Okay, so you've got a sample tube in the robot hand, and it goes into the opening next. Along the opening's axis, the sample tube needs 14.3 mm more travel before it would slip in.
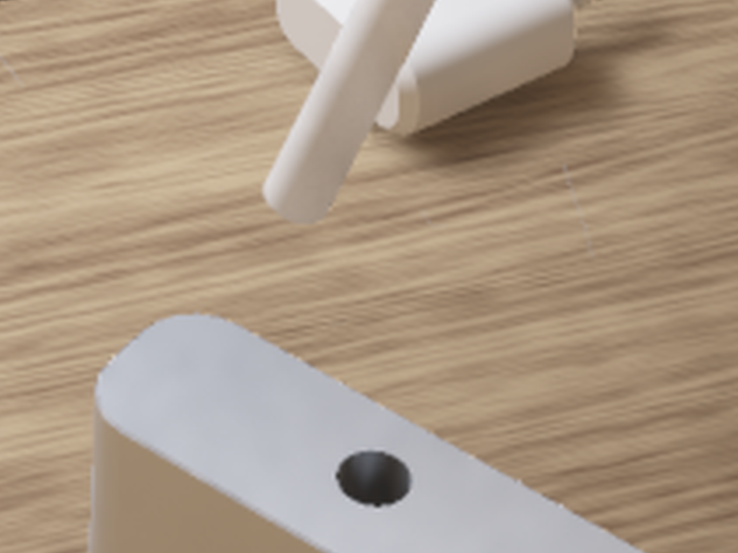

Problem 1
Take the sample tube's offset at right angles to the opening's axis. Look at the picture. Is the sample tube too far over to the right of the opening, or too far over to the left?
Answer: left

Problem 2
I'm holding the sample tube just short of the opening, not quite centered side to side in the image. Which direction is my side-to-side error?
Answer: Leftward.

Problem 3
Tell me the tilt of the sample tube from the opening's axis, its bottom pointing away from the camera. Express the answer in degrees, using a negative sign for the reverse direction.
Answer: -10

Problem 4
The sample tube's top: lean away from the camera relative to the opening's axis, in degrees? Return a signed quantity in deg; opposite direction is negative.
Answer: 10

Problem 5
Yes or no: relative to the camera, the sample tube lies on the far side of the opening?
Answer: Yes

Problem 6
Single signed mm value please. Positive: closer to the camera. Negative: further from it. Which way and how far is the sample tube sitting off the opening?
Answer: -34

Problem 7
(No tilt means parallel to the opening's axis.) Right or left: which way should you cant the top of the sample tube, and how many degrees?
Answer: Left, 18 degrees

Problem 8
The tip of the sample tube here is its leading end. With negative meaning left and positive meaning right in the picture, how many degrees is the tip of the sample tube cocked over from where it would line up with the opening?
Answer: -18°
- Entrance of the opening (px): (374, 478)
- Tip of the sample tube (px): (293, 204)
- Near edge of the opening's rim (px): (372, 506)
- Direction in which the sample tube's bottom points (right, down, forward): [-0.34, 0.78, 0.52]
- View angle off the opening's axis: 43°
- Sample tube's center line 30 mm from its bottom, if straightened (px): (307, 32)
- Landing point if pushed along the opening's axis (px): (286, 281)
